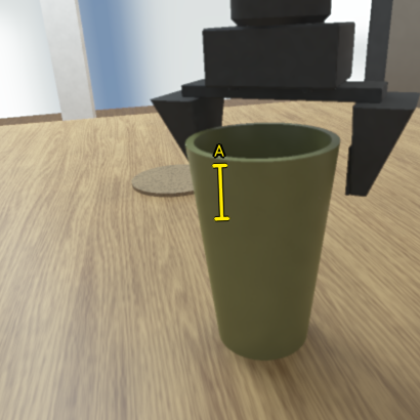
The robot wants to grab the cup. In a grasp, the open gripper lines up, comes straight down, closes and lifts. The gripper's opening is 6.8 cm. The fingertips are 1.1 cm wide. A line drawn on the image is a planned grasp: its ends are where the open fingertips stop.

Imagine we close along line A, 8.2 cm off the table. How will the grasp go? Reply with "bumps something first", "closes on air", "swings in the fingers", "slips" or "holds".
holds
